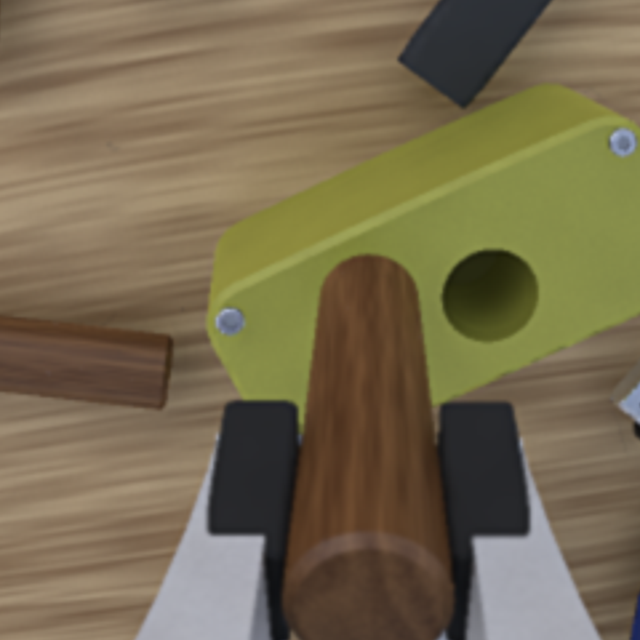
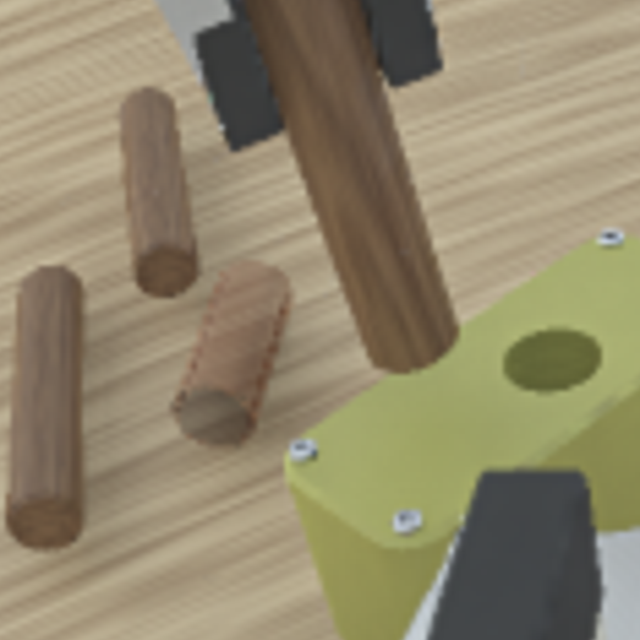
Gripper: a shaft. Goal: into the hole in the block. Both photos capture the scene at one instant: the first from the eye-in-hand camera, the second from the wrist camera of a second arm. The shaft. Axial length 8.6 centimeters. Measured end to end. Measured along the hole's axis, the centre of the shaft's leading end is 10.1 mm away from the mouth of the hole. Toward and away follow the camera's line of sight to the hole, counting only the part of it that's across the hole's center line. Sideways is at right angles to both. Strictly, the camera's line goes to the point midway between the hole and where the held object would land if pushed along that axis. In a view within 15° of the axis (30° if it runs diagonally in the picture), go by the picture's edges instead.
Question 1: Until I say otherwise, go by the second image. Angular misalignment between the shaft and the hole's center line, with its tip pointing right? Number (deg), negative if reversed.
5
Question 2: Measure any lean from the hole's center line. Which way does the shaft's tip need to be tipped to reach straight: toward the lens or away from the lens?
Toward the lens, by 2°.
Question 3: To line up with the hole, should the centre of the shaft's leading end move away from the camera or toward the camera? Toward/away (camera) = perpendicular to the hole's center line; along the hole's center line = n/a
away
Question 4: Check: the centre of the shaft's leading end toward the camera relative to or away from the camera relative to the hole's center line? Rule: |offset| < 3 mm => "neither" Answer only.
neither
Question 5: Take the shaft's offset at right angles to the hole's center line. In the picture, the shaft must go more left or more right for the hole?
More right
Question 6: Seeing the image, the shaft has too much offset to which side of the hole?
The left
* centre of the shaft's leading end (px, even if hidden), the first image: [369, 299]
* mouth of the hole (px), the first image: [490, 296]
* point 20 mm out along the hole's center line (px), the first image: [515, 336]
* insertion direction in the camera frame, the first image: [-0.09, -0.46, 0.88]
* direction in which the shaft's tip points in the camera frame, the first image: [0.01, -0.48, 0.88]
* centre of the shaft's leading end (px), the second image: [414, 344]
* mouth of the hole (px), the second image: [552, 359]
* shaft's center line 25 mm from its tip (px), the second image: [376, 233]
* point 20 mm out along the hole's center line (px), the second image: [539, 270]
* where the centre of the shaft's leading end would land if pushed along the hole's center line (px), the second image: [423, 388]
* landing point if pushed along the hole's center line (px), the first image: [363, 280]
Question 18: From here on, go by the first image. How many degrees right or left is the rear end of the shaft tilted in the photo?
6° left.
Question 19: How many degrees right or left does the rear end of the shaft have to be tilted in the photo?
6° right.
